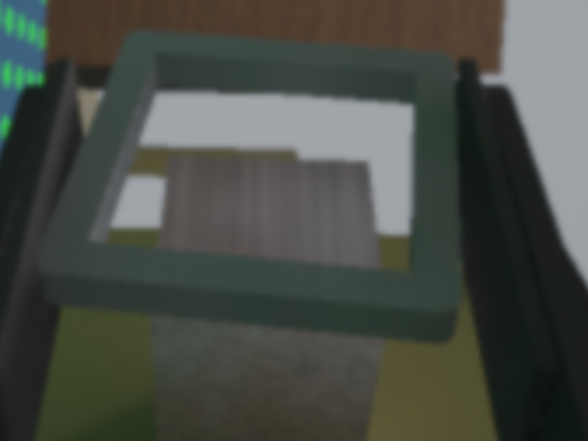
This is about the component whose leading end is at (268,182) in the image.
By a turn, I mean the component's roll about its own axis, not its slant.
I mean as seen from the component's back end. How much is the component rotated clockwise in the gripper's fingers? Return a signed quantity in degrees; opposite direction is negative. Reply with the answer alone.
+7
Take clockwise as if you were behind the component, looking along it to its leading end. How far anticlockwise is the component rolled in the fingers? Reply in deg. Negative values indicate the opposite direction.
-7
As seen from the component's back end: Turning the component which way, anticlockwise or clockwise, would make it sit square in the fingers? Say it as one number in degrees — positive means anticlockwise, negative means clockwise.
+7
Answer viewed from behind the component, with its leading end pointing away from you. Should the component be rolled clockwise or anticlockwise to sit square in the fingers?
anticlockwise
